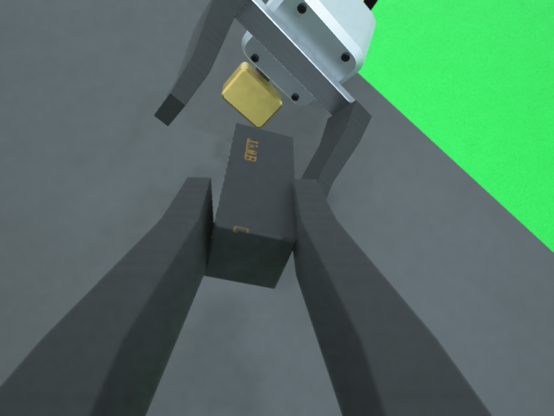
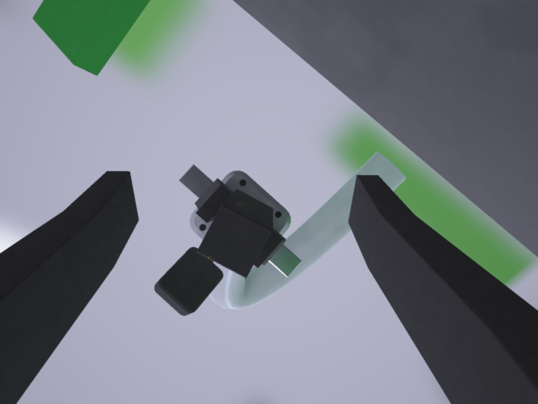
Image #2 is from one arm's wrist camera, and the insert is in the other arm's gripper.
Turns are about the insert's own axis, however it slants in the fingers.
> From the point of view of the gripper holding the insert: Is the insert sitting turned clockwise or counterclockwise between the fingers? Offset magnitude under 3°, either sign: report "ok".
Clockwise
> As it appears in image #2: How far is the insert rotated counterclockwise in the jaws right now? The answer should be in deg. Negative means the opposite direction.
13.4
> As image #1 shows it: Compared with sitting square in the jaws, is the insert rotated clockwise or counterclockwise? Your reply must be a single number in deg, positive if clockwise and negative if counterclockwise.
13.4
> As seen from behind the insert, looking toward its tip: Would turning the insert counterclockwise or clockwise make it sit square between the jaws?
Counterclockwise
